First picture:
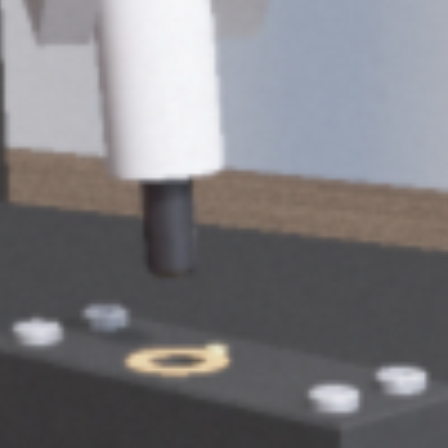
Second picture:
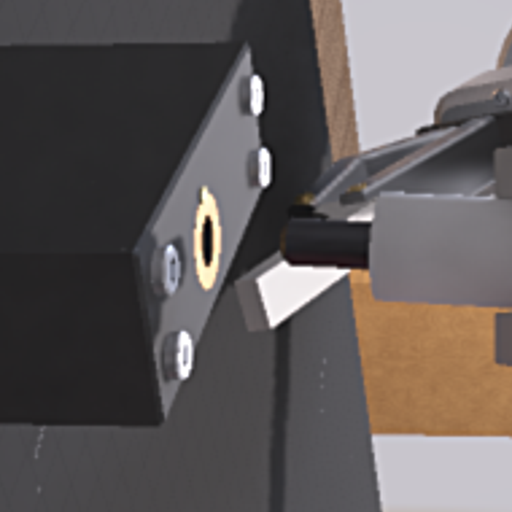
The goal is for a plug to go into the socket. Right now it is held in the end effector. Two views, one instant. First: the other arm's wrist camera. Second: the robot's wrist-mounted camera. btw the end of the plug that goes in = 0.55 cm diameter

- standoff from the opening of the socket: 9.1 mm
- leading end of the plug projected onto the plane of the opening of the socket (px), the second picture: (205, 241)
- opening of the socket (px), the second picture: (207, 241)
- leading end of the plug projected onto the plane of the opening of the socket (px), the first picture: (175, 359)
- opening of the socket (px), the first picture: (177, 361)
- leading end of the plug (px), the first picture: (173, 274)
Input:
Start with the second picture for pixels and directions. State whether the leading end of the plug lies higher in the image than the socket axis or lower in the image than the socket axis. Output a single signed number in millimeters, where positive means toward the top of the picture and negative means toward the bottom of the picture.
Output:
0.0
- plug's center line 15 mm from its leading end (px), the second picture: (415, 248)
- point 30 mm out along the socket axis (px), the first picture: (171, 74)
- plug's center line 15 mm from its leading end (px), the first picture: (161, 131)
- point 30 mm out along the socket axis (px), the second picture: (469, 241)
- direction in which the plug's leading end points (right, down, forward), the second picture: [-0.99, -0.04, 0.16]
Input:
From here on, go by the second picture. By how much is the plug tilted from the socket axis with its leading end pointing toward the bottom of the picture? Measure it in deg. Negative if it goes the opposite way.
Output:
-3
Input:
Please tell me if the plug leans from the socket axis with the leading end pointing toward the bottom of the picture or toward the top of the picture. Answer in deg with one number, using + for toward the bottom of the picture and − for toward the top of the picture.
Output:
-3
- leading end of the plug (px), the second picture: (284, 241)
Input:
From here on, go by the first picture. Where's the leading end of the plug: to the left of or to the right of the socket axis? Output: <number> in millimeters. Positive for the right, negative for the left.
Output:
-0.2
